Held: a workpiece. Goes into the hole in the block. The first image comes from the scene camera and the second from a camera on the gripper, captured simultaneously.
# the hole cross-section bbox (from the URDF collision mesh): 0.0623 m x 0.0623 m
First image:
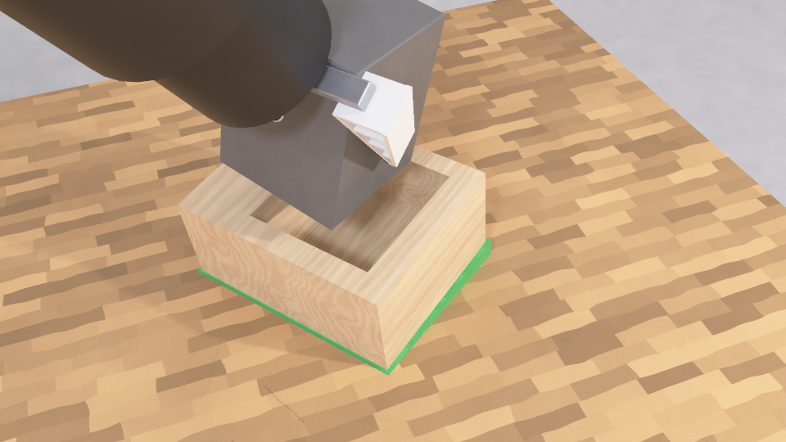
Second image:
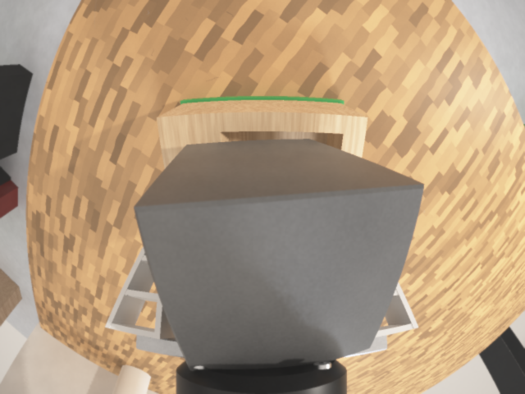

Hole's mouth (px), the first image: [350, 195]
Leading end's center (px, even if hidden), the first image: [318, 162]
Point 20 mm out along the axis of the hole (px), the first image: [344, 162]
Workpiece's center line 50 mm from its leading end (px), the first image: [331, 65]
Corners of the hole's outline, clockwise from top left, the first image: [249, 215], [336, 131], [449, 176], [367, 272]
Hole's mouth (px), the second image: [280, 187]
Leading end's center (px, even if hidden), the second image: [251, 199]
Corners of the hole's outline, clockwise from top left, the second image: [219, 132], [343, 133], [327, 231], [228, 231]
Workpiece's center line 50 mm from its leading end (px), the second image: [273, 255]
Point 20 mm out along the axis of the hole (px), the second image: [283, 207]
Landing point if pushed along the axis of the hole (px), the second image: [252, 187]
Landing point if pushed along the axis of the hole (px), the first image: [322, 183]

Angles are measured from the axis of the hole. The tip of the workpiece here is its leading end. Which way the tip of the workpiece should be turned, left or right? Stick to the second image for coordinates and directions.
It should be turned to the right.

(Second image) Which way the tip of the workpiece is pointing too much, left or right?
It points too much to the left.

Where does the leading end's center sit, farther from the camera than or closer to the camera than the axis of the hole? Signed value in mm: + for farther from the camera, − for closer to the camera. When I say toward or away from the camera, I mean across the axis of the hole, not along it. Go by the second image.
-0.7

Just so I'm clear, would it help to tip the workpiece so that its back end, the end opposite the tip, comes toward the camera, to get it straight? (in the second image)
No

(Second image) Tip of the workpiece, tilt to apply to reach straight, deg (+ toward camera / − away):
10°

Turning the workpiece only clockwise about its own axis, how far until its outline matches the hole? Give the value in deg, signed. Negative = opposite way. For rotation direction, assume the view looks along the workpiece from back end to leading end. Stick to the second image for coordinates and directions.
0
